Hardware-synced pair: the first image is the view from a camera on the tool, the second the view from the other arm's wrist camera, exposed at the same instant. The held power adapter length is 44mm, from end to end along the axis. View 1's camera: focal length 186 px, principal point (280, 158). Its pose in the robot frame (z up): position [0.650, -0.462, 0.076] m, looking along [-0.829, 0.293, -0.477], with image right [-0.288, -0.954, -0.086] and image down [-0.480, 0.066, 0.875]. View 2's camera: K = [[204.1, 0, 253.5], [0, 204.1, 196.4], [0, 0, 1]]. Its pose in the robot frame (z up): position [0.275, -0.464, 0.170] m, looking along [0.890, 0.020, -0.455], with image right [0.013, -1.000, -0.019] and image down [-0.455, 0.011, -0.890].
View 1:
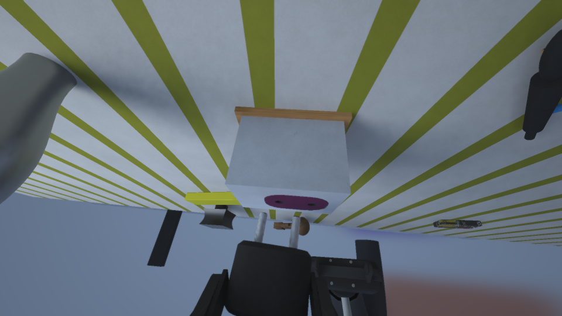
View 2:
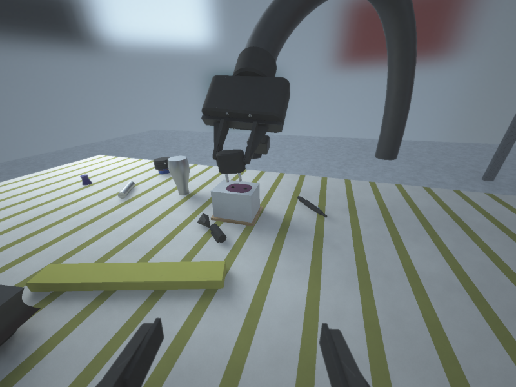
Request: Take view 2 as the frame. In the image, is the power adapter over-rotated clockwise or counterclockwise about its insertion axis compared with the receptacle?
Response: counterclockwise
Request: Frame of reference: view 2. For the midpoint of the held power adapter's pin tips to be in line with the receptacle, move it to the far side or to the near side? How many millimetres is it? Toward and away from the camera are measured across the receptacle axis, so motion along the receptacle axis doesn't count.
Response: 6 mm to the near side
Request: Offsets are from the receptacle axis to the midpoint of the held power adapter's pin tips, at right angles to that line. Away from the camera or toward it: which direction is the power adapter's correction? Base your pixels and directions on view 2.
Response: Toward the camera.
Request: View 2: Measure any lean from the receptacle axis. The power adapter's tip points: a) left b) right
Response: b
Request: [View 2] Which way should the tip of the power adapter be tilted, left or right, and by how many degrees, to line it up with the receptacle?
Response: Left, 4 degrees
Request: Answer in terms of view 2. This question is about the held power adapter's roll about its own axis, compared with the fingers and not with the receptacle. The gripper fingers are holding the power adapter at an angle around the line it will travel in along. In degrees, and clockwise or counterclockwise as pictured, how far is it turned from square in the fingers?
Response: 13 degrees, counterclockwise
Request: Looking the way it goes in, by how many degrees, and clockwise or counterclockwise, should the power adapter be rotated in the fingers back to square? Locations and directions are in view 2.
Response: It should be rotated 13° clockwise back to square.
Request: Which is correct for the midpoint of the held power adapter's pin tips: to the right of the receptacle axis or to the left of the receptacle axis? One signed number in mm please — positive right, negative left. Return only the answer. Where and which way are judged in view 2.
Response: -7
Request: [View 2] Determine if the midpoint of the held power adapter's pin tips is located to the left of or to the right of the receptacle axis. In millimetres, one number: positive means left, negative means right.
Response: 7
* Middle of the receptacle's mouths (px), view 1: (295, 203)
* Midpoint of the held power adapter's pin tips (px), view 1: (279, 214)
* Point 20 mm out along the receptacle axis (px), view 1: (293, 240)
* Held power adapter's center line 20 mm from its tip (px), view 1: (273, 254)
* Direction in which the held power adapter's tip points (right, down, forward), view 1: [0.16, -0.87, 0.47]
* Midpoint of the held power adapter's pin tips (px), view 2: (234, 181)
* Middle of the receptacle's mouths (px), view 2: (239, 187)
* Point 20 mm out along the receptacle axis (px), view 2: (238, 174)
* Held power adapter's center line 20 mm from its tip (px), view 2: (232, 168)
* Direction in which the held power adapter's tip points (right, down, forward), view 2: [0.09, 0.89, 0.44]
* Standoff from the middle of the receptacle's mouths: 8 mm
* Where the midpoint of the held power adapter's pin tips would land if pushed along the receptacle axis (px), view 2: (234, 186)
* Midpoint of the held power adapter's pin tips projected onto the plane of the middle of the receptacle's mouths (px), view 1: (281, 200)
